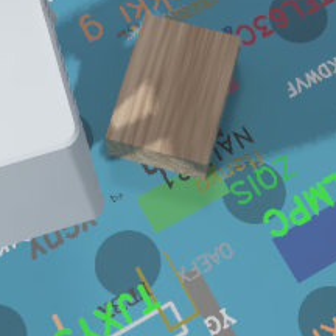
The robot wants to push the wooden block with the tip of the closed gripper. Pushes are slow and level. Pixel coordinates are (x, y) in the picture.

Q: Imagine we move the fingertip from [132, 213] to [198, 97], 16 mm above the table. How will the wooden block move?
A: It slides, and turns counterclockwise by about 30° (seen from above).
